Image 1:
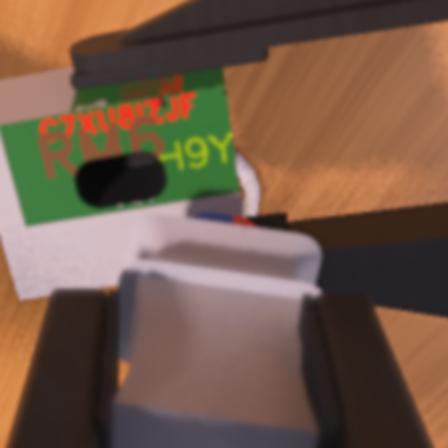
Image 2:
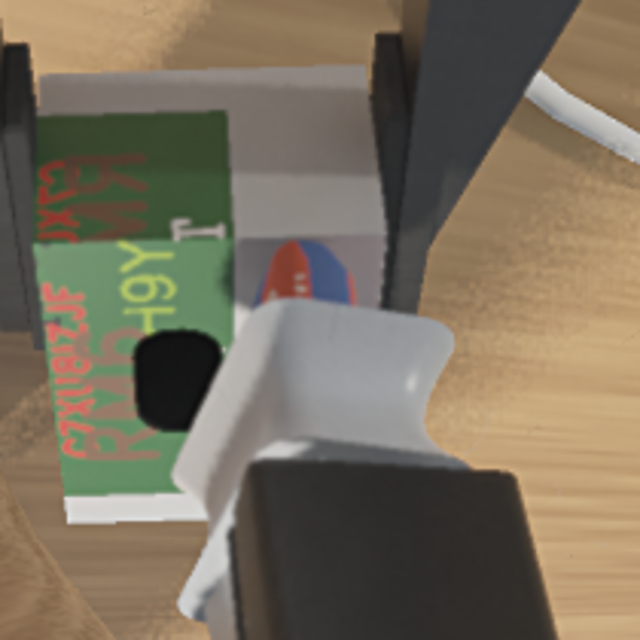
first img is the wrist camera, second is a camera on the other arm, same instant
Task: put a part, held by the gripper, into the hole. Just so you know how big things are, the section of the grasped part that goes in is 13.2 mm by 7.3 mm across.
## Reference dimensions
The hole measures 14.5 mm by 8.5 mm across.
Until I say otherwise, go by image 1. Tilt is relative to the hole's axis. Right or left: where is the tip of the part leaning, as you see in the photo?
right
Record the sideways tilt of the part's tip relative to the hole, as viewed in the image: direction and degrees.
Right, 5°
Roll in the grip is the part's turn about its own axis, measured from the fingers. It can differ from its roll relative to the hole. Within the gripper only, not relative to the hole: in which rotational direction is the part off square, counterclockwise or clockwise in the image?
Clockwise
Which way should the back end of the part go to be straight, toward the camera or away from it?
Toward the camera, by 2°.
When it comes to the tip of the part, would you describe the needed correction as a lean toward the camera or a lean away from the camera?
Away
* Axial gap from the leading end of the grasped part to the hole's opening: 1 mm
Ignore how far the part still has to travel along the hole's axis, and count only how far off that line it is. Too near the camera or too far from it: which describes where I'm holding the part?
Too far from it.
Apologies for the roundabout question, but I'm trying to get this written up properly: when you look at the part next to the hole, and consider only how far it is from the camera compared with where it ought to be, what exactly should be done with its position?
Move it closer to the camera
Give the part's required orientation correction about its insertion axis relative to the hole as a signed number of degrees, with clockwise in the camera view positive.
-17°
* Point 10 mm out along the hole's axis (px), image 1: [118, 208]
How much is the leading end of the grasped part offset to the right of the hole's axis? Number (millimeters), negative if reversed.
16
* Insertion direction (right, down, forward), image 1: [0.03, -0.57, 0.82]
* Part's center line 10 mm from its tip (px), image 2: [302, 367]
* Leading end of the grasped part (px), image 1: [222, 228]
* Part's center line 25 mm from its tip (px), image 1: [216, 315]
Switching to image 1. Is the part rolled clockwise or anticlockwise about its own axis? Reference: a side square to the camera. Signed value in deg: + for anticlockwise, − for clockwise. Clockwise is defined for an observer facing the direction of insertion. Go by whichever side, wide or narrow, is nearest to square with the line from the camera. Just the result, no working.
-6
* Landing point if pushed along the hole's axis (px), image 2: [293, 267]
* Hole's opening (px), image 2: [178, 382]
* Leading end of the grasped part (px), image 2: [293, 275]
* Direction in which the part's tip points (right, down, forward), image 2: [-0.05, -0.86, 0.50]
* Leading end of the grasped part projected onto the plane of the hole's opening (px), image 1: [221, 225]
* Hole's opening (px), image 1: [120, 180]
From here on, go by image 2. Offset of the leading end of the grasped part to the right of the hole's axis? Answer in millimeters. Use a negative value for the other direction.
11
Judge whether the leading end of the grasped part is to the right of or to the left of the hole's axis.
Right
